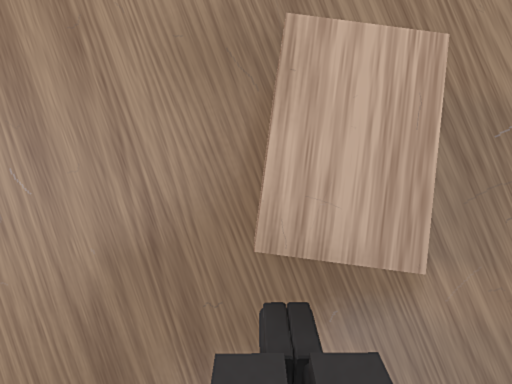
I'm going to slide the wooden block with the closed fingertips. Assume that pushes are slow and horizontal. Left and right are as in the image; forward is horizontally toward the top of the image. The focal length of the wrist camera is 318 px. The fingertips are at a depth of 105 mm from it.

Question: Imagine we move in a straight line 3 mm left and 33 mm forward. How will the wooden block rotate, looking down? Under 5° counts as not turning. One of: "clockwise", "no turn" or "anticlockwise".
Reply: clockwise

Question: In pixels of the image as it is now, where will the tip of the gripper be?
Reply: (275, 223)

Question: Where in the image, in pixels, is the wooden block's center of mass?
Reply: (332, 155)

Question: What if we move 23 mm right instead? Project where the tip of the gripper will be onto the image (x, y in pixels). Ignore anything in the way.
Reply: (354, 324)

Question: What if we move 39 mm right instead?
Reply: (401, 324)

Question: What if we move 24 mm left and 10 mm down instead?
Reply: (217, 314)
